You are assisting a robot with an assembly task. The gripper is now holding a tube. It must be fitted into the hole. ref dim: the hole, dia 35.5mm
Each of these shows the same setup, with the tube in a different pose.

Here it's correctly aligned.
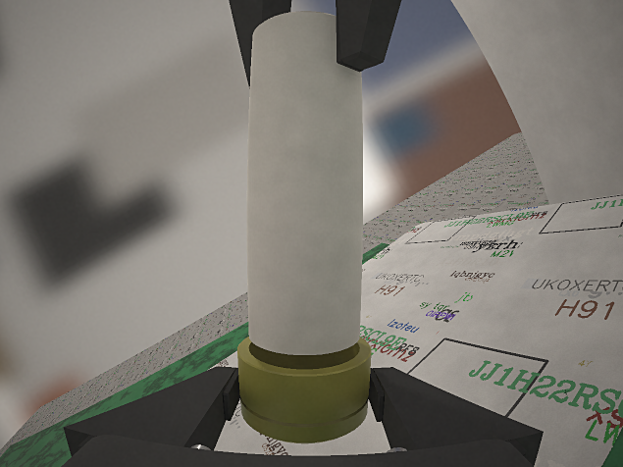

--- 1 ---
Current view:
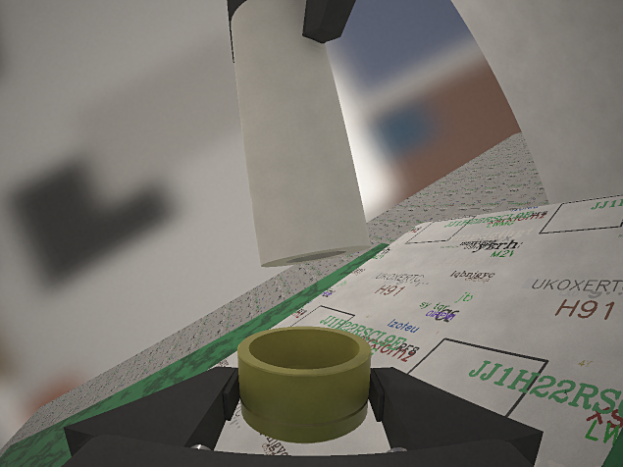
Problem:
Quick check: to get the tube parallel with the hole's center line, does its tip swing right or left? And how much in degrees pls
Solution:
10° left

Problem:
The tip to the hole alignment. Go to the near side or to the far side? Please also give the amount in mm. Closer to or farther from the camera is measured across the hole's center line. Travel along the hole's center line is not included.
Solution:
3.2 mm to the near side

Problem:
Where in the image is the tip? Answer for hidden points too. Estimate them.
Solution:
(316, 257)

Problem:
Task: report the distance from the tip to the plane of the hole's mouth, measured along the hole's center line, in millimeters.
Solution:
28.6

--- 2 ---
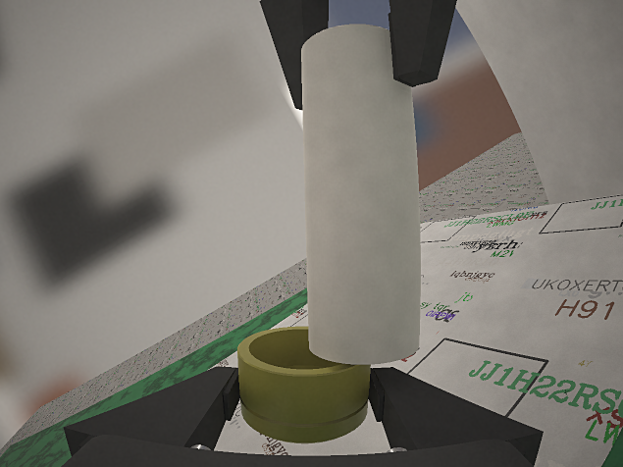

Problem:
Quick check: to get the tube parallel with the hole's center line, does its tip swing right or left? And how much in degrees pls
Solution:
2° left

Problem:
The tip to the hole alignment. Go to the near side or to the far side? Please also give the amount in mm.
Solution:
0.2 mm to the far side

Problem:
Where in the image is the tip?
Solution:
(364, 344)

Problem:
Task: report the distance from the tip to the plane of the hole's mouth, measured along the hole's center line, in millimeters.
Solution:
1.1

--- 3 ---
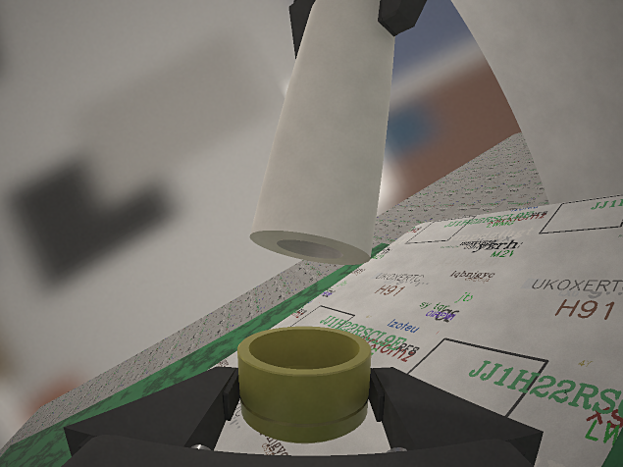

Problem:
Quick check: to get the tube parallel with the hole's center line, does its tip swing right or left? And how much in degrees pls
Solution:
10° right

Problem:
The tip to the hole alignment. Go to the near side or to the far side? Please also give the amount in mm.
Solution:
6.4 mm to the far side

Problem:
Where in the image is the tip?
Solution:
(309, 249)

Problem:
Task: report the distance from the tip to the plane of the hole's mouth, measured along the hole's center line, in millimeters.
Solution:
31.9

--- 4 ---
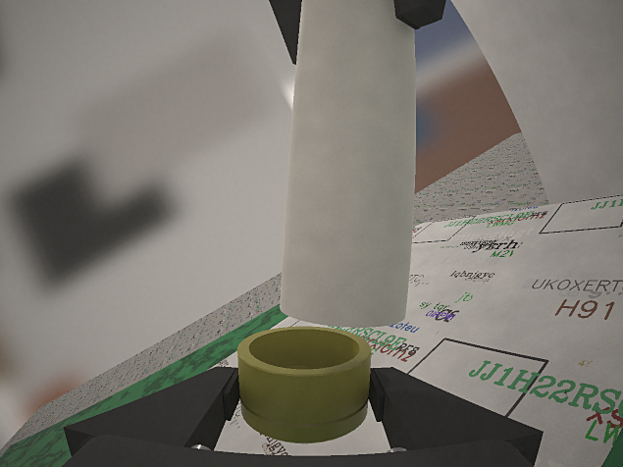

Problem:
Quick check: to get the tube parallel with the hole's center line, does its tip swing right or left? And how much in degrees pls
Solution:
3° right

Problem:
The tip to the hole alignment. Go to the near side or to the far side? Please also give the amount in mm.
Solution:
11.4 mm to the far side

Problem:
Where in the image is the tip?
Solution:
(342, 310)

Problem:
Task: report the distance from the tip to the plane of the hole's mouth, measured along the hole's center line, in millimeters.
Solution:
15.3

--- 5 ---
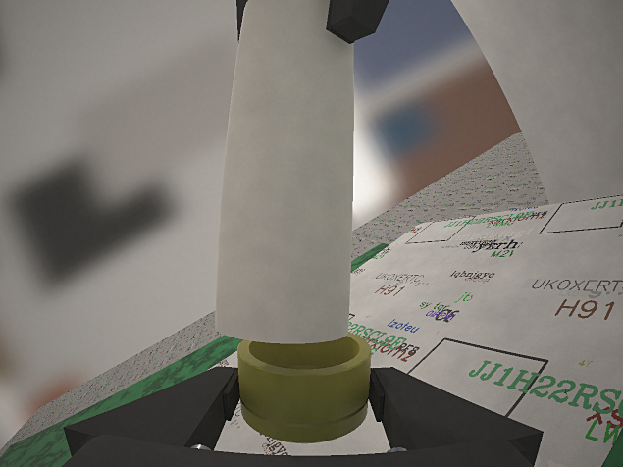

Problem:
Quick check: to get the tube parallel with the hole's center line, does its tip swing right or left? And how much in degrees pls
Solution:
2° right

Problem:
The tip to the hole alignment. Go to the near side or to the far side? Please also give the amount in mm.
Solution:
17.5 mm to the far side

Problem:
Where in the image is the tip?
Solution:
(281, 329)

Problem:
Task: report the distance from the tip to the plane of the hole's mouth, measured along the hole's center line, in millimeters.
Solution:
11.8

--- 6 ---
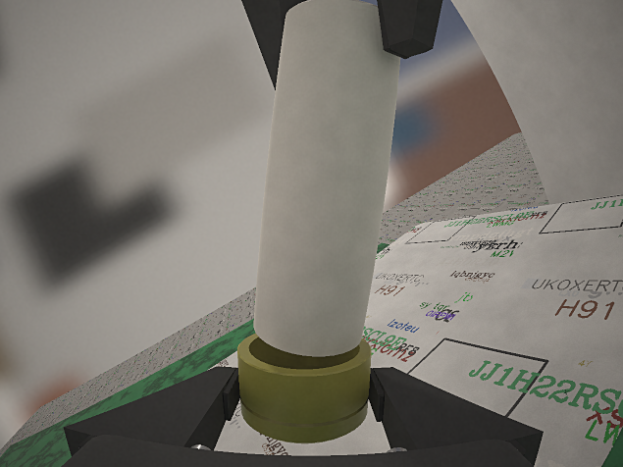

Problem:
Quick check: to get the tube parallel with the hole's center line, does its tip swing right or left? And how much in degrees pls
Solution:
6° right

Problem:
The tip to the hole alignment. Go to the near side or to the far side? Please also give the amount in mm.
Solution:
2.3 mm to the near side

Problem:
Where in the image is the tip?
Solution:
(308, 328)

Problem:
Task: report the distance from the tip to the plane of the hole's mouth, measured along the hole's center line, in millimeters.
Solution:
5.4

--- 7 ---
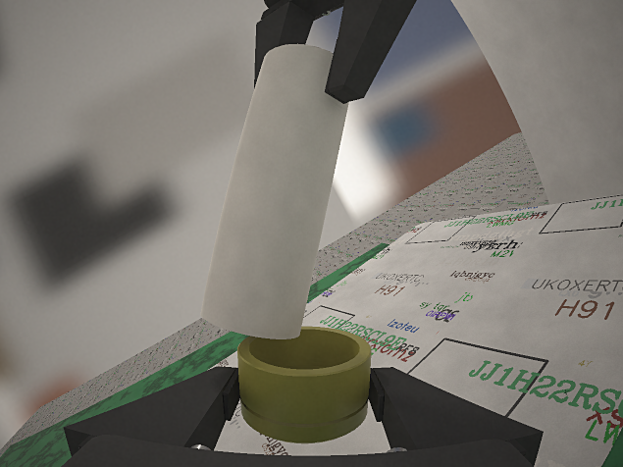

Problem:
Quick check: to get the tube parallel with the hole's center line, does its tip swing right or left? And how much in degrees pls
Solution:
12° right

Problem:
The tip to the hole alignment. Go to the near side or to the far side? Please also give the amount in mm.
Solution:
11.5 mm to the near side

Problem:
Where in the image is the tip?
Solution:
(250, 323)

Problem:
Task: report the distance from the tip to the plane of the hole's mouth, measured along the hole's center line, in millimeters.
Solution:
4.3
